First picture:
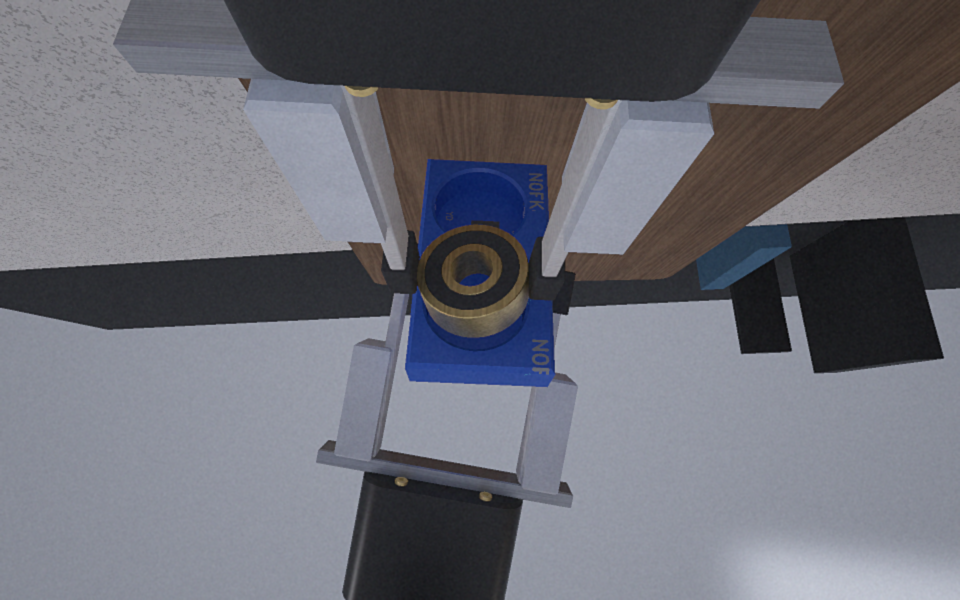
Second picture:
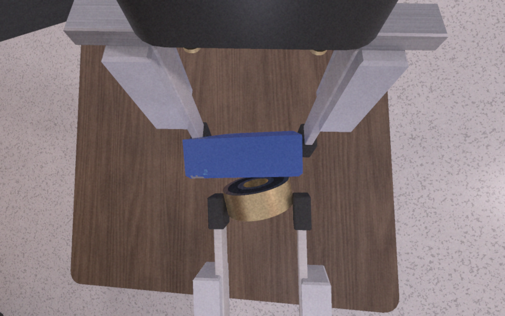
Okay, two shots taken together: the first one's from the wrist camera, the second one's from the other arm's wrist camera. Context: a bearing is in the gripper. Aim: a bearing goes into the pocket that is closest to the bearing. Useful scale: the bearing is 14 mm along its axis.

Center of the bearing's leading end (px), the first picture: [476, 290]
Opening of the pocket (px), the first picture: [476, 300]
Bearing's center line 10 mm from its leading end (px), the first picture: [473, 274]
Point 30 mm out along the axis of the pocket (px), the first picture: [478, 258]
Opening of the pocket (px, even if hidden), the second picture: [254, 167]
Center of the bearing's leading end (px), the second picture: [255, 182]
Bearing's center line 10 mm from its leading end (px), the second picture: [259, 199]
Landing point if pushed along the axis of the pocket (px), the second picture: [254, 167]
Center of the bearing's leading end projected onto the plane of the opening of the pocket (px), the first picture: [476, 300]

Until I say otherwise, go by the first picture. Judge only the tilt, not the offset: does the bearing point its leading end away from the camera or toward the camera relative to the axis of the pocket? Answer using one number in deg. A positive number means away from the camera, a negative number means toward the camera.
-4

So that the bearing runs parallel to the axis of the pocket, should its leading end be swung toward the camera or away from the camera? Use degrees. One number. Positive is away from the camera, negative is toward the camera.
4
